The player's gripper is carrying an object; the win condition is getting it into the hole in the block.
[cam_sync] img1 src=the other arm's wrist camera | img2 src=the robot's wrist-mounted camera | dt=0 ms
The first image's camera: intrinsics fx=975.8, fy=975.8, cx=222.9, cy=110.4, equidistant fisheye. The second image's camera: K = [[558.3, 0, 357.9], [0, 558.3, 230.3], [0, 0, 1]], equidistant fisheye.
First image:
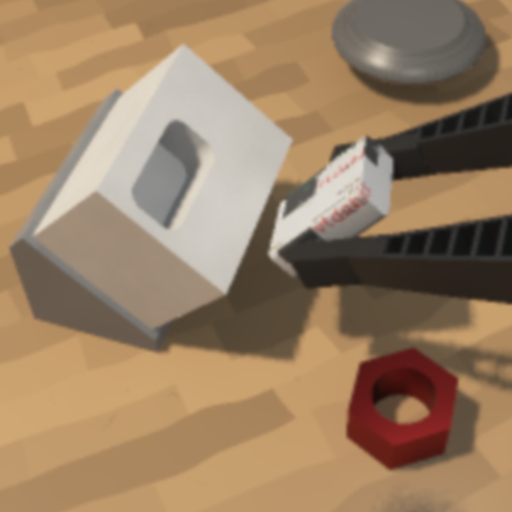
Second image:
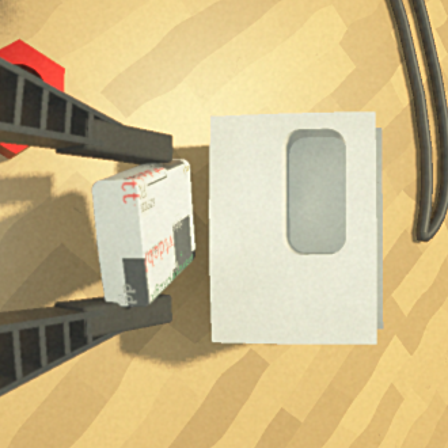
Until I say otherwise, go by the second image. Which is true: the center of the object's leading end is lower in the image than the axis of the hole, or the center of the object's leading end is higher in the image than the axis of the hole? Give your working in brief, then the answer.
Leading end at x=172, y=211, hole at x=313, y=191
Gap along the axis ≈ 5.1 mm
Pushed straight in, it lands at x=178, y=211
Its miss has a component of 19.2 px toward the bottom of the picture
Scale that way ≈ 3.24 px/mm
Offset = 19.2 / 3.24 = 5.9 mm
So: lower
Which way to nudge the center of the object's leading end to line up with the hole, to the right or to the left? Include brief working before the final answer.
Leading end at x=172, y=211, hole at x=313, y=191
Gap along the axis ≈ 5.1 mm
Pushed straight in, it lands at x=178, y=211
Its miss has a component of 136.0 px to the left
Scale that way ≈ 3.14 px/mm
Offset = 136.0 / 3.14 = 43.3 mm
So: right
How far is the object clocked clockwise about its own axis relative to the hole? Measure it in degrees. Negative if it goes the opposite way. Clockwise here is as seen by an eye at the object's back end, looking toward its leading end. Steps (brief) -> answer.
Across its leading end, its midline runs from x=169, y=159 to x=176, y=260
Matched to the hole, that would run from x=168, y=159 to x=177, y=260
So it's rolled about 1° clockwise
So: 1
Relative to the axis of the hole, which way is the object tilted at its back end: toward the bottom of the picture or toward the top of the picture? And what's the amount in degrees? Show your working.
Leading end at x=172, y=211
30 mm back along its center line: x=134, y=236
If it were straight, that would be at x=133, y=207
The difference has a component of 28.7 px toward the bottom of the picture
At about 3.9 px/mm, that's 28.7 / 3.9 = 7.4 mm
Its back end leans asin(7.4 / 30) = 14° that way, so its leading end points toward the top of the picture
So: 14° down
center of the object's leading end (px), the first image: x=289, y=237
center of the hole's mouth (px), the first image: x=174, y=173
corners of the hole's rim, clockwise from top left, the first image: x=173, y=113, x=218, y=151, x=175, y=237, x=126, y=197
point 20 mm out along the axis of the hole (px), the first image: x=212, y=147
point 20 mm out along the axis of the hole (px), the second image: x=306, y=186
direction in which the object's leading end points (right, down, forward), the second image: [0.02, -0.25, 0.97]
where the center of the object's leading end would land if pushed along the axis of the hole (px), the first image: x=279, y=243
